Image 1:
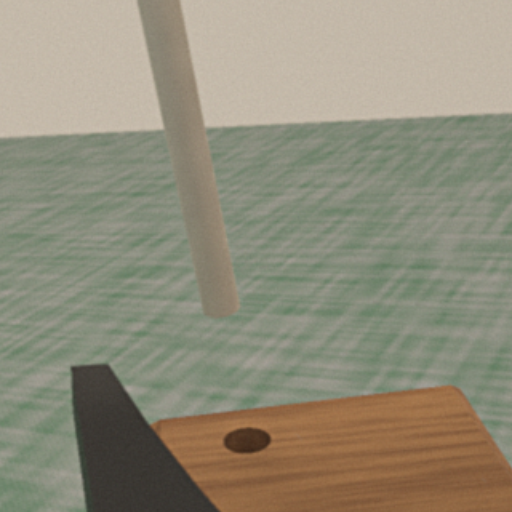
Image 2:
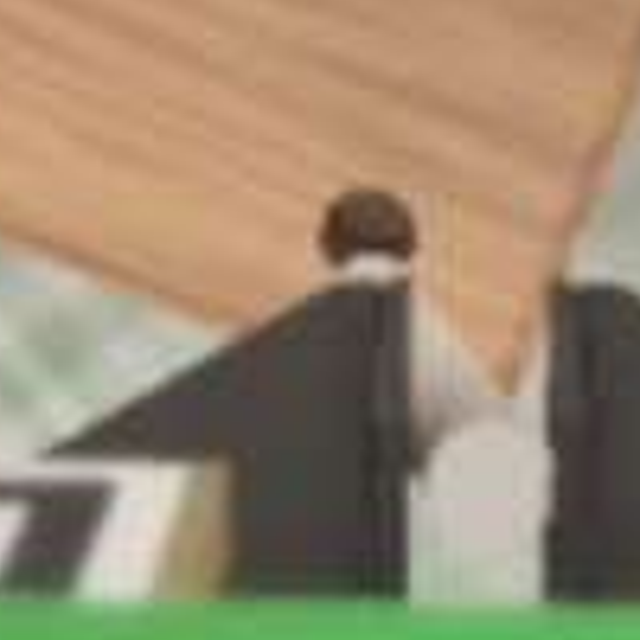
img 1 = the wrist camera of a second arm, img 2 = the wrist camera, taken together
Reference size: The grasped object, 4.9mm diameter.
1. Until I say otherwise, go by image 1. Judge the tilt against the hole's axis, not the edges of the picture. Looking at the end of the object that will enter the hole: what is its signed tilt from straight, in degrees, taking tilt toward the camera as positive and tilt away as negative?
-4°
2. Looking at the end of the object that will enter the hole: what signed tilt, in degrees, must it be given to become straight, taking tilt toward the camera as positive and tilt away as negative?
4°
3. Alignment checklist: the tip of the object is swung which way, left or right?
right
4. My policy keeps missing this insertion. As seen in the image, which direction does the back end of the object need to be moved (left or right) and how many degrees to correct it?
Right, 5 degrees
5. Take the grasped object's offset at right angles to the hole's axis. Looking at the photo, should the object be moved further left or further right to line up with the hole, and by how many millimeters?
Further right, 2 mm
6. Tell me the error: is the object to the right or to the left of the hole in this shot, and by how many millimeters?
To the left, 2 millimeters
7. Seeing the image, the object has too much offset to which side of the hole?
The left
